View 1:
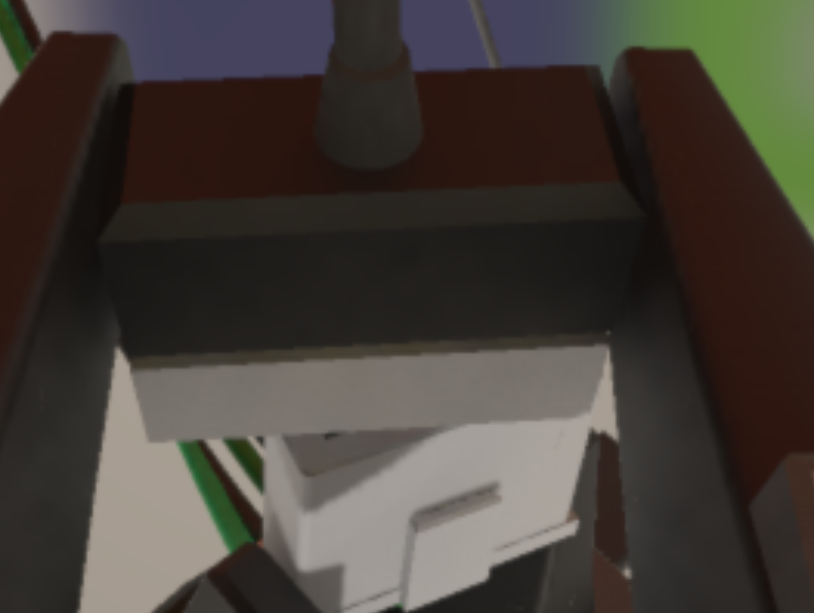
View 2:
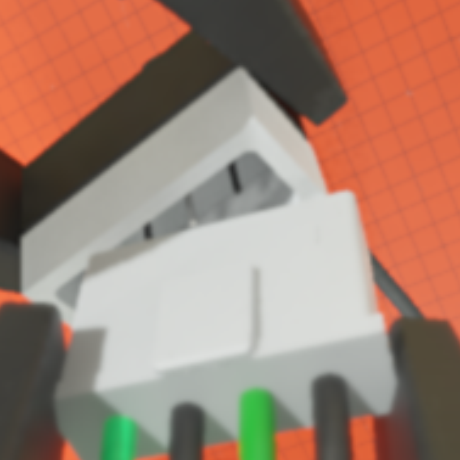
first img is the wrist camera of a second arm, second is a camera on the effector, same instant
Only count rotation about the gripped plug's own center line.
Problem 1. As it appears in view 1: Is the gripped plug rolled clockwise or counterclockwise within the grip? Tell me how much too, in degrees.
19° clockwise
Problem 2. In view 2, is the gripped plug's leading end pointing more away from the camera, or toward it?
away
